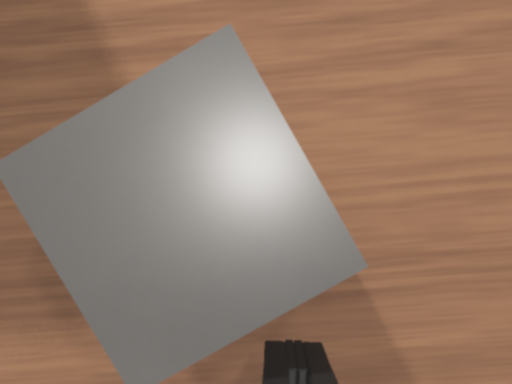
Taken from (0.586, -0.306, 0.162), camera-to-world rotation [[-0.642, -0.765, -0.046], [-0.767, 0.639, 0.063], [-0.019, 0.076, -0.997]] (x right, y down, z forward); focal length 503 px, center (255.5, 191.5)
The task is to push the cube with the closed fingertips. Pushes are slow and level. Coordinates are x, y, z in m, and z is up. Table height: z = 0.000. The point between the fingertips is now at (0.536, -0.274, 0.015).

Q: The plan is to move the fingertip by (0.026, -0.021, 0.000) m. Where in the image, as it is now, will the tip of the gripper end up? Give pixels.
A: (291, 238)

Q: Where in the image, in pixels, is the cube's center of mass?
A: (198, 202)

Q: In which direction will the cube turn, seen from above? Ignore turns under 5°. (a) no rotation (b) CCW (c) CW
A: b

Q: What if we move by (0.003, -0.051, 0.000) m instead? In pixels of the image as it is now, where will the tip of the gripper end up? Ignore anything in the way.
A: (419, 232)

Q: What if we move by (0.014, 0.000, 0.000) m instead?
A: (263, 314)
